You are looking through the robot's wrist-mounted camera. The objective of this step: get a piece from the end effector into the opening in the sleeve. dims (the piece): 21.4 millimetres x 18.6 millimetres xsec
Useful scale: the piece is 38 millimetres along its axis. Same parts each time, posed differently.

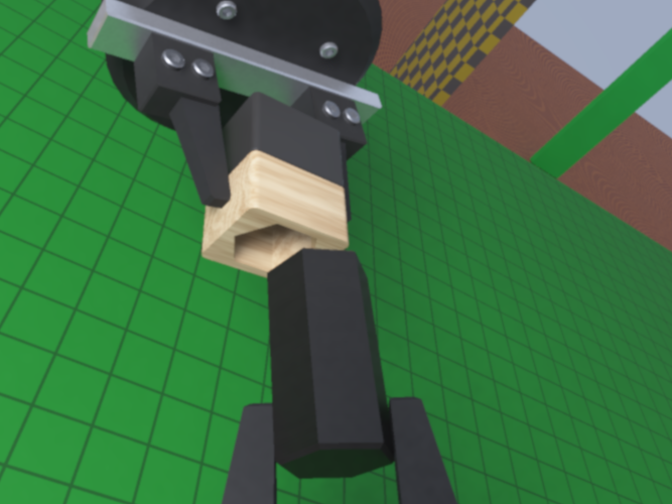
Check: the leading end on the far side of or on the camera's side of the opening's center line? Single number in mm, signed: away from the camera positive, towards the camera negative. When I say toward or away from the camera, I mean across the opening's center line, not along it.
-13.2
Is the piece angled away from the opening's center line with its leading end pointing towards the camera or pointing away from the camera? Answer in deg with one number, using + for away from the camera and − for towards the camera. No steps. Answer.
2.0
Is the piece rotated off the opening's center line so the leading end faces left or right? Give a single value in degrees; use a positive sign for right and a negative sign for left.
-2.6
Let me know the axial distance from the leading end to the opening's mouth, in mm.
14.1 mm

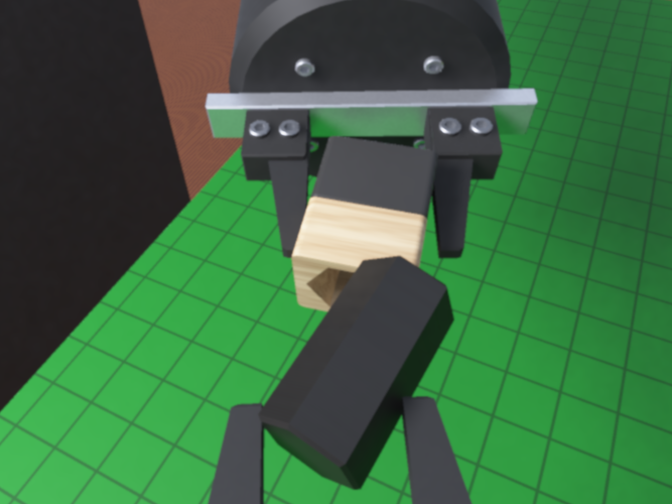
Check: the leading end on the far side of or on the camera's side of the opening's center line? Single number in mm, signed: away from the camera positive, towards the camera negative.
-16.6
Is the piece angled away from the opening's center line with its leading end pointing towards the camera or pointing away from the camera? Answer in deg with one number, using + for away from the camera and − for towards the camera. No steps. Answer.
-1.0
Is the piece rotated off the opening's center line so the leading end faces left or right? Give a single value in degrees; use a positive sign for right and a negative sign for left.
18.5
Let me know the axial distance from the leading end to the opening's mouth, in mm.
4.4 mm

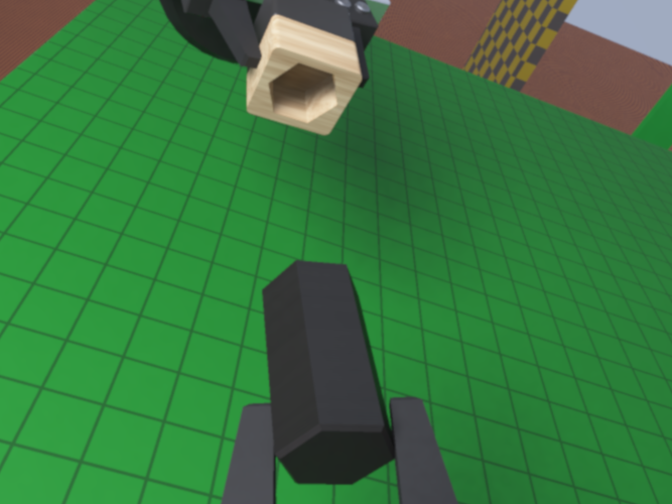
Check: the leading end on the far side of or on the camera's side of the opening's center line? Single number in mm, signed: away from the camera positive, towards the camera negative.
-2.3
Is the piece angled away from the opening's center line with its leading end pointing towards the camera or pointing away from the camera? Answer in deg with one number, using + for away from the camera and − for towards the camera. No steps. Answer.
9.1
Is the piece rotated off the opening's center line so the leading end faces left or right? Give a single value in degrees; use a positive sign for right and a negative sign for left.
-3.6
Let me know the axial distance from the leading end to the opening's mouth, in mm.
70.1 mm

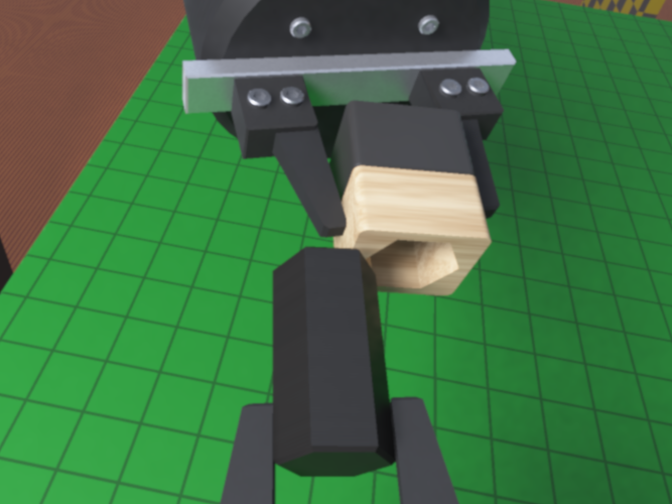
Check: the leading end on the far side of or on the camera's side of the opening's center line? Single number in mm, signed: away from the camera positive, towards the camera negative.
-6.1
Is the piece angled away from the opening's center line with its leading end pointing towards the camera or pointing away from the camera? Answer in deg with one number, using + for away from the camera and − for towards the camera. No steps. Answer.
0.0
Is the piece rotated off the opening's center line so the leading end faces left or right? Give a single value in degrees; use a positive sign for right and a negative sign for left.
-0.2
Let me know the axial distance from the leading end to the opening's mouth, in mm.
2.6 mm

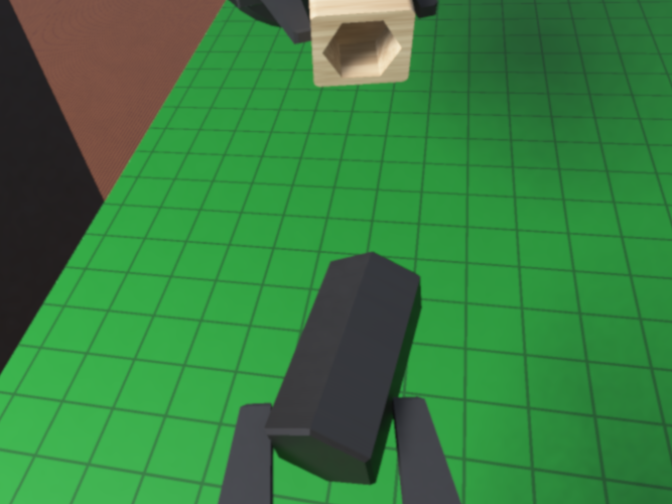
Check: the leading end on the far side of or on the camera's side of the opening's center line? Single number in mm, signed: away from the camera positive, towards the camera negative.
-0.7
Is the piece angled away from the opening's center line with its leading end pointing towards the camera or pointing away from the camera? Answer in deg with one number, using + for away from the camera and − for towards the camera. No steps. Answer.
8.3
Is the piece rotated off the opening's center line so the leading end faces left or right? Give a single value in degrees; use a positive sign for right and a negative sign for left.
19.8
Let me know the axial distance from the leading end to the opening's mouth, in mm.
73.3 mm

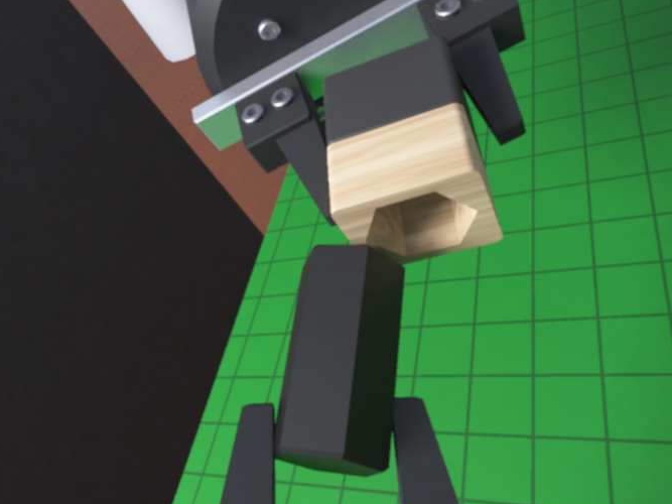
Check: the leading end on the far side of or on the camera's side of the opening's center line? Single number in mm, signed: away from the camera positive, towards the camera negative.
7.6
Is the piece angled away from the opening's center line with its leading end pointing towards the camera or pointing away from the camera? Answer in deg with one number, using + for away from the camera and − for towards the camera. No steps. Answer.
-3.8
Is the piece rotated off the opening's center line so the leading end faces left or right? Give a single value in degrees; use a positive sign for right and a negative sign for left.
11.3
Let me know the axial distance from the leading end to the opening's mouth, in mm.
2.1 mm

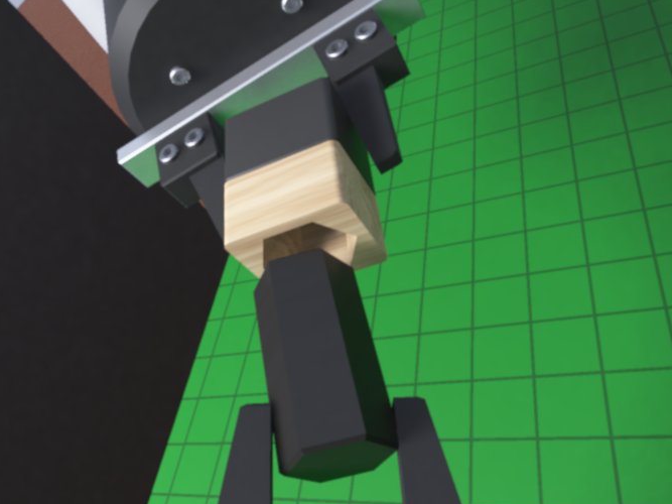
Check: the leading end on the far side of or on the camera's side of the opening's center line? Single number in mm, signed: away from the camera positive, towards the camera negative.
2.4
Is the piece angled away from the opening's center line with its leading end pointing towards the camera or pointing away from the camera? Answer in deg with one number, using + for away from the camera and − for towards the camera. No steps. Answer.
2.7
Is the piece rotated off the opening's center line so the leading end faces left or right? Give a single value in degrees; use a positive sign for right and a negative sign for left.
-5.8
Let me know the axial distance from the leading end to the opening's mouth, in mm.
4.2 mm
